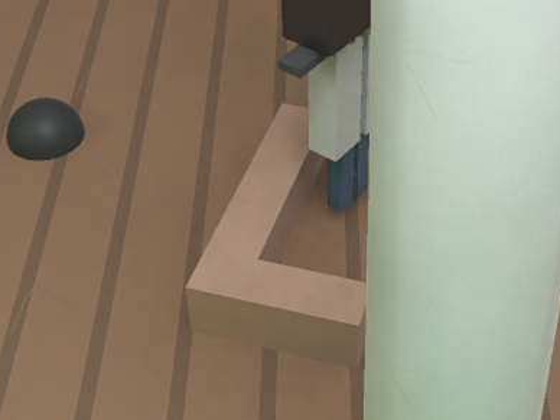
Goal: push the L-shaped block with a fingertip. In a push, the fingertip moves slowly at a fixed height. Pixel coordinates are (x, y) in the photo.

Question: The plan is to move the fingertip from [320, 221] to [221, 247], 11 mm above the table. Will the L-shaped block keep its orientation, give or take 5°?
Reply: No
